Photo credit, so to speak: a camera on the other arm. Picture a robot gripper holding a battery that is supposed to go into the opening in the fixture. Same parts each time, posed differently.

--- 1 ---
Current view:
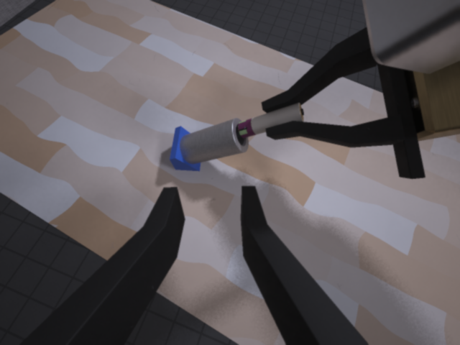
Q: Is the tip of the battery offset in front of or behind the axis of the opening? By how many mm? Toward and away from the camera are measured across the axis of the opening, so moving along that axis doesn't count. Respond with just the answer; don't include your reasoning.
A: 3.3 mm behind
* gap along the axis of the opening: 0.2 mm

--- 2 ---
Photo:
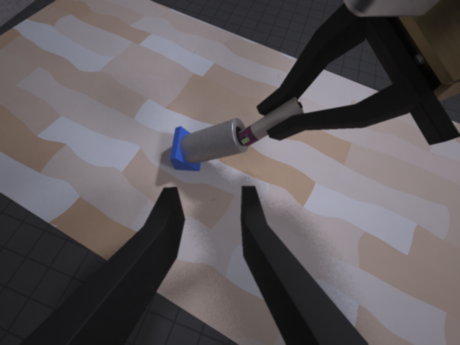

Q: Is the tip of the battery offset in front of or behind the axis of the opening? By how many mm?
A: 1.4 mm in front
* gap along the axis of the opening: 2.0 mm

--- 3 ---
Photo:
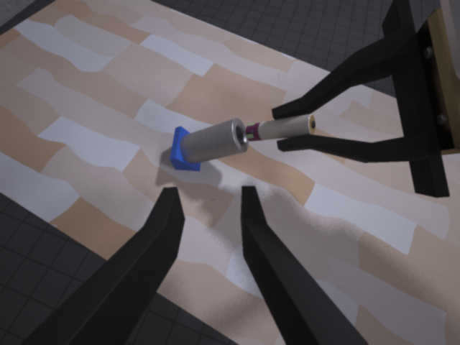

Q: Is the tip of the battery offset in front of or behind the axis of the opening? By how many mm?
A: 0.0 mm
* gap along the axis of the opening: 8.3 mm
